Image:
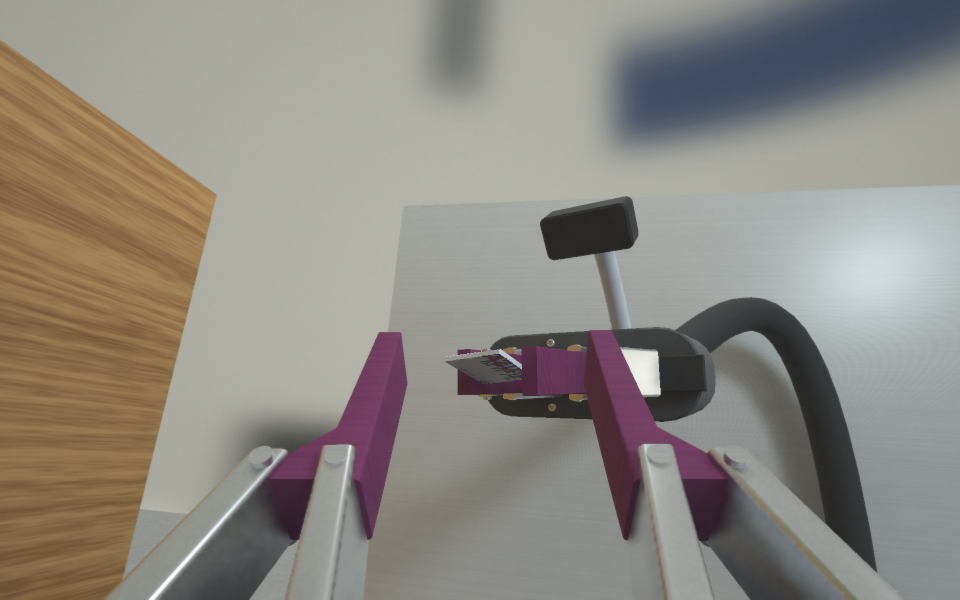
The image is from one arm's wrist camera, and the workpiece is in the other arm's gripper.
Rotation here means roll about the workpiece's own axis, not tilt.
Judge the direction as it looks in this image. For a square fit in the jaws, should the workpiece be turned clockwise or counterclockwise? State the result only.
clockwise
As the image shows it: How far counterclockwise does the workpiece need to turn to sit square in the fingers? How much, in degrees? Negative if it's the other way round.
-5.8
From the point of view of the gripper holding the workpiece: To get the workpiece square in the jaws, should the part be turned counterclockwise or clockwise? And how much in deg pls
counterclockwise, 5.8°
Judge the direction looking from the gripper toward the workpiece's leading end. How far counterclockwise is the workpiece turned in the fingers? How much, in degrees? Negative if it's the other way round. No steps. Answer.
-5.8
